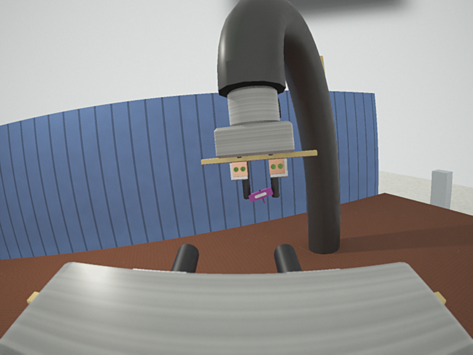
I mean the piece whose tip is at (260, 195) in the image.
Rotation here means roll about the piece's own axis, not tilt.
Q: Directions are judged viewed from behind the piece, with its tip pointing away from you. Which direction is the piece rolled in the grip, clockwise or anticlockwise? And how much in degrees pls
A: 16° clockwise
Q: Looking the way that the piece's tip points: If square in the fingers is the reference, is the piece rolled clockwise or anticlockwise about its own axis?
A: clockwise
